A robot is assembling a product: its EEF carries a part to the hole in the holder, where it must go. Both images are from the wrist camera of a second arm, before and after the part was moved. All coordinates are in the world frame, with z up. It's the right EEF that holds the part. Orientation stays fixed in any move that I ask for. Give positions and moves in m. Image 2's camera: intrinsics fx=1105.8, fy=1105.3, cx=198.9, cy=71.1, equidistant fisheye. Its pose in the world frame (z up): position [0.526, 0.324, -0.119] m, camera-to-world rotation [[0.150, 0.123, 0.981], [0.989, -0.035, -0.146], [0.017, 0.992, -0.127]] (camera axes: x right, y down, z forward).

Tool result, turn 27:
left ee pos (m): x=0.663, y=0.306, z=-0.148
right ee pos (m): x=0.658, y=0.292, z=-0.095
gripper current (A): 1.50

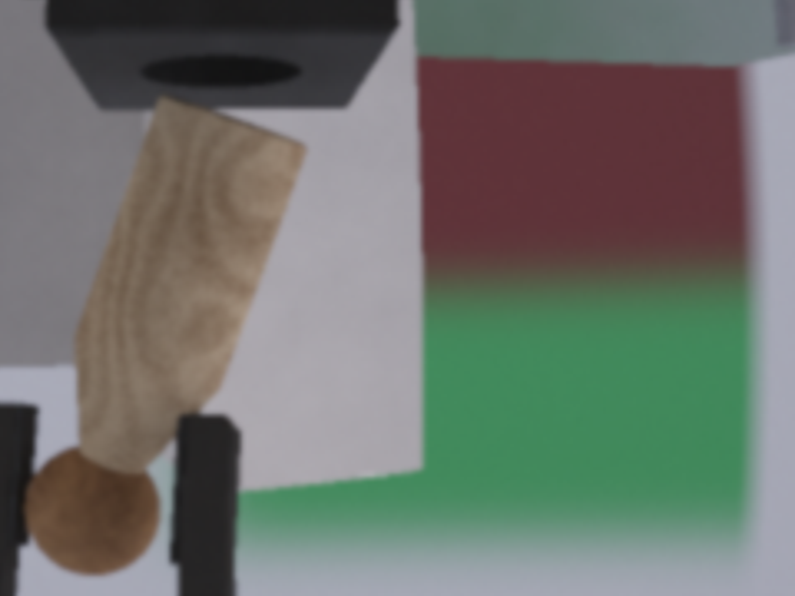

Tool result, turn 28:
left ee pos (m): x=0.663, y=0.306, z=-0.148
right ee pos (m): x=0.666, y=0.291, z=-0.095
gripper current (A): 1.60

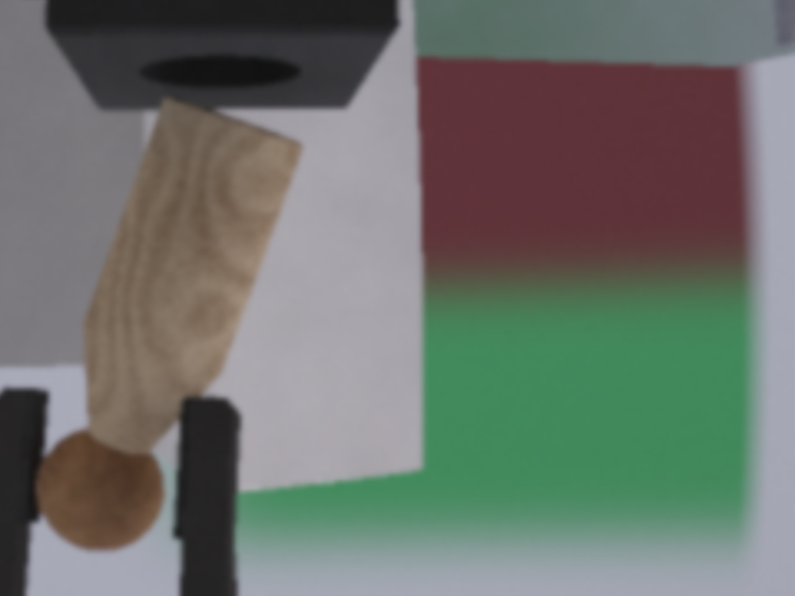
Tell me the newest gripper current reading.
1.60 A

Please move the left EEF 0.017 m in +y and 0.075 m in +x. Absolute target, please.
x=0.738, y=0.323, z=-0.148
